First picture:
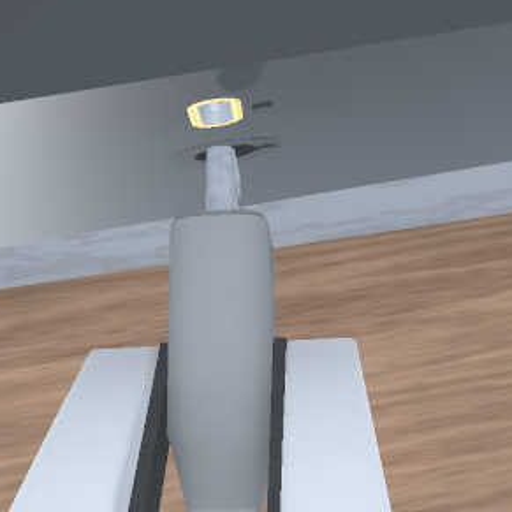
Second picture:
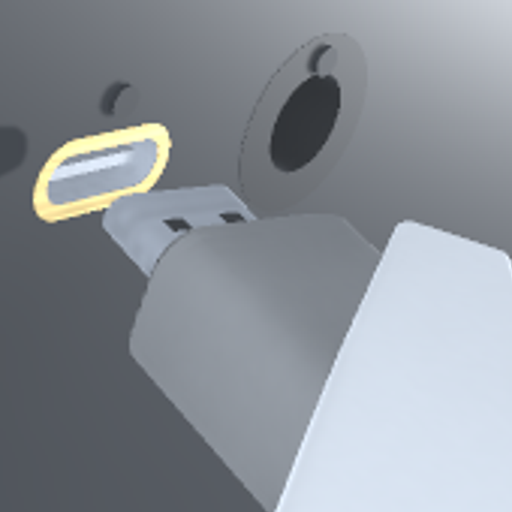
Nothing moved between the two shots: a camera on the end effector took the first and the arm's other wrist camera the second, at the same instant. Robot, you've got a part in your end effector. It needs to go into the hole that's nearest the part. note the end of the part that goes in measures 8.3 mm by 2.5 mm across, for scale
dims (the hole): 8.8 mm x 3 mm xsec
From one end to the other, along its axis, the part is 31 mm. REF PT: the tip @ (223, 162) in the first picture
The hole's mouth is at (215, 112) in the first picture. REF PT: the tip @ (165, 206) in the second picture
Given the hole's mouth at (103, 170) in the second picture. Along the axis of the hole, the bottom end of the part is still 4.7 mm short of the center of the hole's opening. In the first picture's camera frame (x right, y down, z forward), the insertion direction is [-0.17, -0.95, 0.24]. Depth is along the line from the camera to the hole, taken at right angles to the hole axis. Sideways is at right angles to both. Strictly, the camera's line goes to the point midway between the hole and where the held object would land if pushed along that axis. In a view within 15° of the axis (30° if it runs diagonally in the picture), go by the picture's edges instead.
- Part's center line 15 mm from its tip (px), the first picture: (224, 324)
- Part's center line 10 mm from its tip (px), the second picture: (269, 315)
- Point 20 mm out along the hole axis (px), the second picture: (387, 331)
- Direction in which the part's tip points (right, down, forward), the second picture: [-0.64, -0.48, 0.59]
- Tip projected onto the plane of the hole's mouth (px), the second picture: (103, 171)
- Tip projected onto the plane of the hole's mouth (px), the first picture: (215, 112)

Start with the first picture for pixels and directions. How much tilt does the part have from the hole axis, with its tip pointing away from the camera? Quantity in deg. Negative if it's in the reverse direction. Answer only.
+13

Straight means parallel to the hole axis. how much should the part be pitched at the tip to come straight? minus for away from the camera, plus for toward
+13°

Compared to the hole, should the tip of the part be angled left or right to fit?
Left.

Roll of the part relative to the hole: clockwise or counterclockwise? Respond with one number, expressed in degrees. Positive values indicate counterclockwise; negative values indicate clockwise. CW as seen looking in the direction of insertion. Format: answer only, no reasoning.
+1

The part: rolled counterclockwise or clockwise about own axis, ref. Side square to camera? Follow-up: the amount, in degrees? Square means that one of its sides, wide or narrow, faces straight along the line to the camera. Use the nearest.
5° counterclockwise
